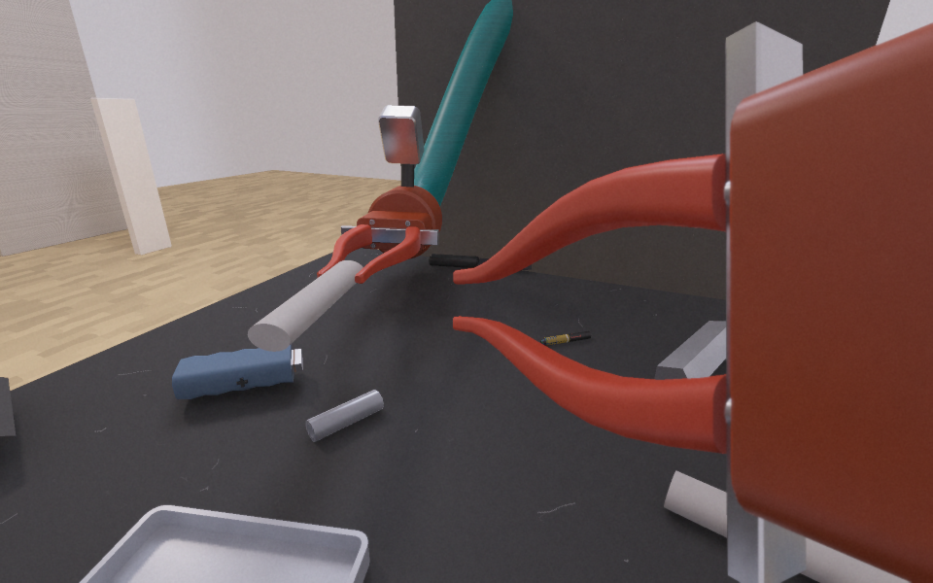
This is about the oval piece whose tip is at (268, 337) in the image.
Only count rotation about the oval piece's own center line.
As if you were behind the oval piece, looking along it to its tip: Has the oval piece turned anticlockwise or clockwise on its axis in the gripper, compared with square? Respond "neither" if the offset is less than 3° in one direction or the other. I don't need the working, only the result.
anticlockwise
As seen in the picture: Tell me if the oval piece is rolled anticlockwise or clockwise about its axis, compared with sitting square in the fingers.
clockwise
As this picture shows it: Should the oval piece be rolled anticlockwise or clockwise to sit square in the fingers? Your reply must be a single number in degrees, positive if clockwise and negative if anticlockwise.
-4
